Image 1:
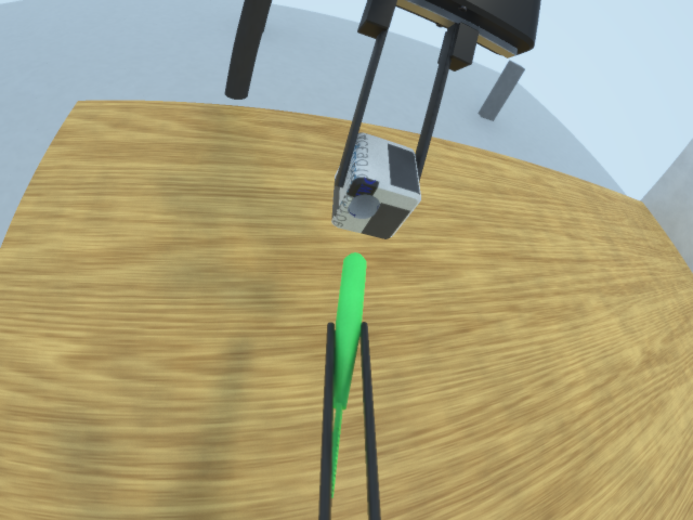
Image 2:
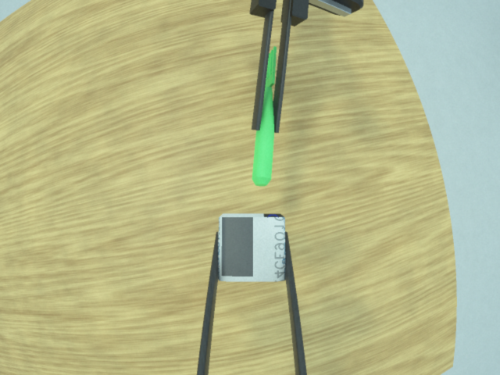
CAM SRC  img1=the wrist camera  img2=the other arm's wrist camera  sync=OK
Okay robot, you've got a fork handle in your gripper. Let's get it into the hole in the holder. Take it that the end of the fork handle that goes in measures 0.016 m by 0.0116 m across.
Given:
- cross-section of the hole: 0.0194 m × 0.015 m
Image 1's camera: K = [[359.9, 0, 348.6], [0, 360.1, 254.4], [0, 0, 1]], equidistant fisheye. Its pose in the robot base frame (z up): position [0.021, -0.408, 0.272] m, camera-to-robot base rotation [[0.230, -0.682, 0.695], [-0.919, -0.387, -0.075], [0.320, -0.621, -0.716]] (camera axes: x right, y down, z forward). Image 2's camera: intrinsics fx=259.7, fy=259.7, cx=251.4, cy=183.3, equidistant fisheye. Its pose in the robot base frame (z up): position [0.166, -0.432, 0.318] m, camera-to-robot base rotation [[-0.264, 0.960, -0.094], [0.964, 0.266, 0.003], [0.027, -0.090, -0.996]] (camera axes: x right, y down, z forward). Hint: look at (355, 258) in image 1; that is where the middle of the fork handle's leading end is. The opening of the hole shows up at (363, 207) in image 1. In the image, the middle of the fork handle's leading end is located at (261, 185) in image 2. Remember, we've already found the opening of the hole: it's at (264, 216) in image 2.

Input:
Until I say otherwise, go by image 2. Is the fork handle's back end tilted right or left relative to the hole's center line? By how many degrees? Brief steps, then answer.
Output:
Leading end at (261, 185)
50 mm back along its center line: (266, 118)
If it were straight, that would be at (260, 119)
The difference has a component of 5.9 px right
At about 1.35 px/mm, that's 5.9 / 1.35 = 4.4 mm
Its back end leans asin(4.4 / 50) = 5° that way, so its leading end points left
Answer: 5° right

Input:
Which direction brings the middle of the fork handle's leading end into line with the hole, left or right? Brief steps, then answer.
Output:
Leading end at (261, 185), hole at (264, 216)
Gap along the axis ≈ 22.8 mm
Pushed straight in, it lands at (261, 218)
Its miss has a component of 2.8 px left
Scale that way ≈ 1.55 px/mm
Offset = 2.8 / 1.55 = 1.8 mm
Answer: Right

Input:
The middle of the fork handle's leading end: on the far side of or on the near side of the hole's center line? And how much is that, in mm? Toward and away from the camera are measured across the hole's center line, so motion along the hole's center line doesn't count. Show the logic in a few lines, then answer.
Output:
Image 2: leading end at (261, 185), hole at (264, 216)
Image 1: leading end at (355, 258), hole at (363, 207)
Let g be the gap along the axis, d the offset away from image 2's camera, and s the offset to the right in image 2
s ≈ -1.8 mm
In image 2 it looks 21.4 mm out along the axis: 1.0 g - 0.09 d = 21.4
In image 1 it looks 25.9 mm out along the axis: 0.75 g + 0.6 d - 0.27 s = 25.9
Solving: g = 22.7 mm, d = 14.0 mm
Answer: 14.0 mm to the far side

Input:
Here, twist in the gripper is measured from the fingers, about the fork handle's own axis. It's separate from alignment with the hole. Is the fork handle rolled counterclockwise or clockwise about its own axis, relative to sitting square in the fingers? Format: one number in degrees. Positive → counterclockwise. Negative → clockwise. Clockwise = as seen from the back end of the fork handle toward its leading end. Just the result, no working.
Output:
0

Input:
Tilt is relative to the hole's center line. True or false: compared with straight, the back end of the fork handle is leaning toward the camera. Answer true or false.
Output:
true

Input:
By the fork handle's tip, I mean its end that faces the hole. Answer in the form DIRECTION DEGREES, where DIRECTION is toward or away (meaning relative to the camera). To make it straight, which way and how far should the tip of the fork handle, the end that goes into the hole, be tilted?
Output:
toward 2

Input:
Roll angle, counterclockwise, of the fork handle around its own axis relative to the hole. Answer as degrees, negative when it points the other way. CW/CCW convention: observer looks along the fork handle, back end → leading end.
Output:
20

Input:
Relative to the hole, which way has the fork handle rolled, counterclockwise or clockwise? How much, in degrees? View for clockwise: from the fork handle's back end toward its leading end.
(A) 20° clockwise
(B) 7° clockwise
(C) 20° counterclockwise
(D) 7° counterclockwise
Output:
C
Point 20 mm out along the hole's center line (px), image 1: (363, 238)
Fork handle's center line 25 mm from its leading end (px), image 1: (351, 301)
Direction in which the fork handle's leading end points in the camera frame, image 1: [0.09, -0.80, 0.60]
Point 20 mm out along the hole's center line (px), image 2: (263, 184)
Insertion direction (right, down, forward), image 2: [0.00, 0.98, -0.22]
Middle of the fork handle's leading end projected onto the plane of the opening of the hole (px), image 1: (356, 223)

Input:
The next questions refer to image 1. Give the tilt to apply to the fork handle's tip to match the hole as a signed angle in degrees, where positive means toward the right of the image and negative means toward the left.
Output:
-4°

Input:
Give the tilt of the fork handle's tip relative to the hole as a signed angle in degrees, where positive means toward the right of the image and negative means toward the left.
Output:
+4°
